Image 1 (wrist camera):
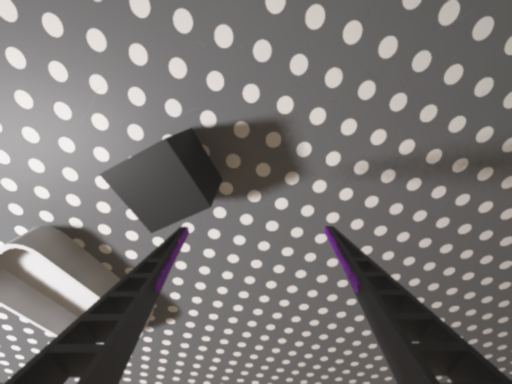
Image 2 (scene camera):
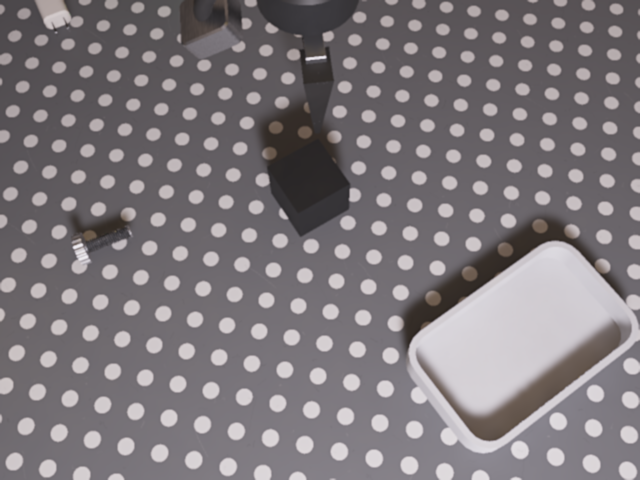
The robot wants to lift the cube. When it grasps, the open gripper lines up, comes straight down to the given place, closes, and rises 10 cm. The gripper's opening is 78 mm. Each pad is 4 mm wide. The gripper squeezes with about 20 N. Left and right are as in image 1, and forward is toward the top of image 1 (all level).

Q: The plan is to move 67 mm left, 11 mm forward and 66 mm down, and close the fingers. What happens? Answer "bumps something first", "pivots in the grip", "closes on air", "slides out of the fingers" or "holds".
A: holds
